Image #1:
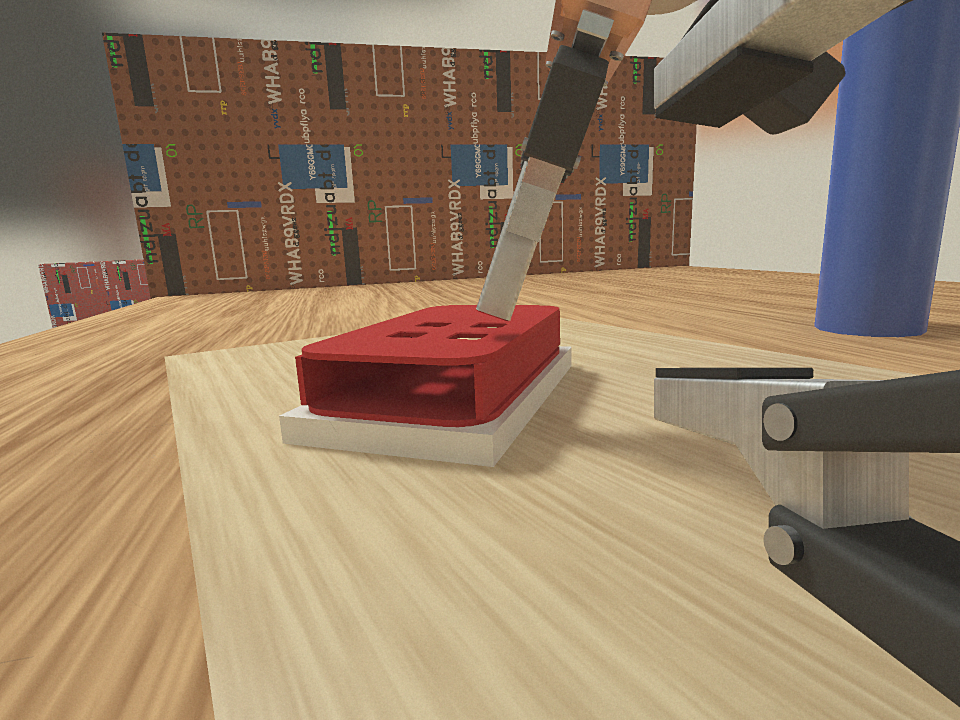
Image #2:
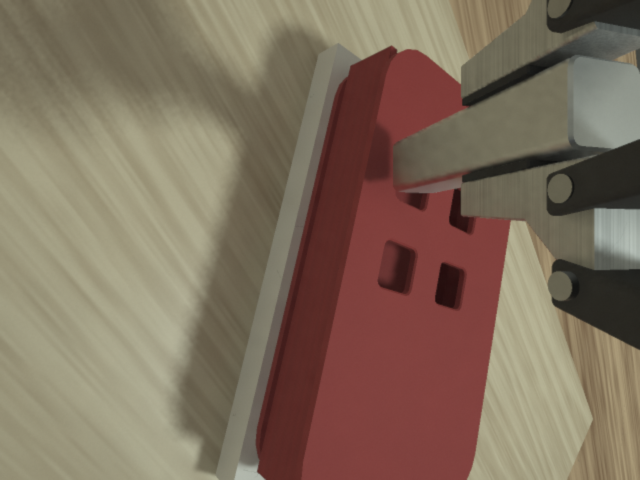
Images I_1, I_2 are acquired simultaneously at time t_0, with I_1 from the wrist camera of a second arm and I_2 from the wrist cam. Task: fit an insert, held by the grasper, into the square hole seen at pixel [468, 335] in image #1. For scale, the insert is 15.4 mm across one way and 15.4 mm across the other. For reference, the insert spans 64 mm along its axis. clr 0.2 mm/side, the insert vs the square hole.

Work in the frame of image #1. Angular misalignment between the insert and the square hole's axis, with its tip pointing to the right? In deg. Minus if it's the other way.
-20

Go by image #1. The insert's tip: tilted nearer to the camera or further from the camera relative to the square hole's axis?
further

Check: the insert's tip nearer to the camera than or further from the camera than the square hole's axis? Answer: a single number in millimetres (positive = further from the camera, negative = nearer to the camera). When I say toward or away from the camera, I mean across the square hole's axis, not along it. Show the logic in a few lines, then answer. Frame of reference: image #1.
Image #1: tip at (493, 313), square hole at (468, 335)
Image #2: tip at (414, 167), square hole at (415, 182)
Let g be the gap along the axis, d the offset away from image #1's camera, and s the offset to the right in image #1
s ≈ 11.4 mm
In image #1 it looks 8.9 mm out along the axis: 0.98 g + 0.17 d = 8.9
In image #2 it looks -4.6 mm across the axis (down is positive): 1.0 d - 0.1 s = -4.6
Solving: g = 9.7 mm, d = -3.5 mm
So: -3.5

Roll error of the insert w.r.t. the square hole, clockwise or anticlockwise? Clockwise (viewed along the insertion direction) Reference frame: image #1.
anticlockwise
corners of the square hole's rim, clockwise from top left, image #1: (445, 338), (458, 332), (490, 332), (478, 339)
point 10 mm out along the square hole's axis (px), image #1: (467, 313)
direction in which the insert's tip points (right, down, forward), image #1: [-0.31, 0.92, 0.25]
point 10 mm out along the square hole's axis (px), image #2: (439, 179)
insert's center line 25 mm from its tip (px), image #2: (464, 151)
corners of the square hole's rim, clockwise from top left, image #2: (404, 152), (433, 169), (425, 211), (395, 197)
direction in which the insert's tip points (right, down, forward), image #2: [-0.28, 0.00, 0.96]
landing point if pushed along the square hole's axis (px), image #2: (391, 171)
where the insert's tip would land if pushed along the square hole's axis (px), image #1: (493, 335)
